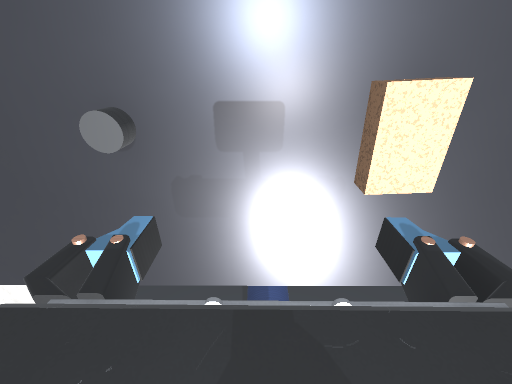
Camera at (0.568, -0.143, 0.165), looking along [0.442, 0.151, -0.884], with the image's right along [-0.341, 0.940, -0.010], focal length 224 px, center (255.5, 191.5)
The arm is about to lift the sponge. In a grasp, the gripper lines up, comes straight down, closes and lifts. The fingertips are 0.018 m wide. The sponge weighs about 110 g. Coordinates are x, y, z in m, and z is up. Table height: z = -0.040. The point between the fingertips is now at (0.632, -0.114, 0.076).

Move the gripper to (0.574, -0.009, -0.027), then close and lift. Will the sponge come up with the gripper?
Yes.
